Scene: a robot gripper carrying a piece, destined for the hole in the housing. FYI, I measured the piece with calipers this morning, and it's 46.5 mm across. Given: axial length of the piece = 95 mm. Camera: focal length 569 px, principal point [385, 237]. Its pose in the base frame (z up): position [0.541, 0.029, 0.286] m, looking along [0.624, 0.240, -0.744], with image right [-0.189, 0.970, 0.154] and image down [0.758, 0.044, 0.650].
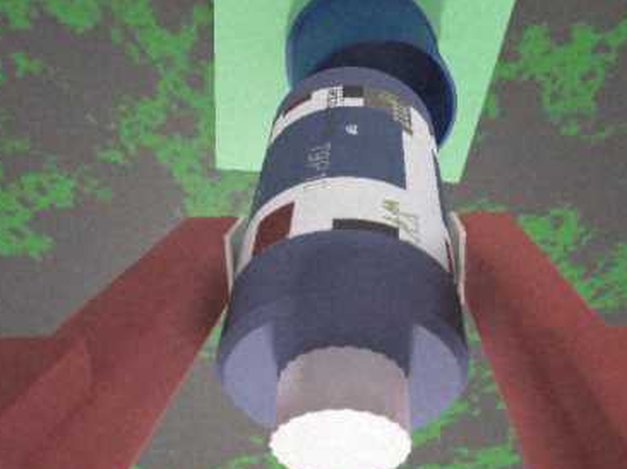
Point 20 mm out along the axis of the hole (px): [388, 149]
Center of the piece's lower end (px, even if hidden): [353, 139]
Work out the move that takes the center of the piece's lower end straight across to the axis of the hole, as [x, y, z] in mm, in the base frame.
[-1.9, 8.8, 0.0]
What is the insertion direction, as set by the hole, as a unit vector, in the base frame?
[0.00, 0.00, -1.00]
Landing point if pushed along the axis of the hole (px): [348, 117]
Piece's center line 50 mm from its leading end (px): [348, 258]
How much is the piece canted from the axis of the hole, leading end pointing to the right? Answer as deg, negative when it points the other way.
7.7
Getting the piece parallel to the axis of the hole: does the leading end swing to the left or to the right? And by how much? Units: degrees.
Left, 7.7°
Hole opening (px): [377, 115]
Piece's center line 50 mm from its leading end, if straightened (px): [378, 254]
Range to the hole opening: 17.9 cm
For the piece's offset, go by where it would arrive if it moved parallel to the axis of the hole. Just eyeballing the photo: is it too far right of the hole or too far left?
It's too far left.
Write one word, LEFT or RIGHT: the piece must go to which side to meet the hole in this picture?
RIGHT
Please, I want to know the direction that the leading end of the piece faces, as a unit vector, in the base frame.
[-0.04, 0.13, -0.99]
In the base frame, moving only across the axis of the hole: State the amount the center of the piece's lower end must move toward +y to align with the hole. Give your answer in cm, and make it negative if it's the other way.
0.88
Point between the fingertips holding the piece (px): [349, 246]
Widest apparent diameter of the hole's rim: 155 px
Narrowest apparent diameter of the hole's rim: 137 px
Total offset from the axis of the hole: 0.90 cm
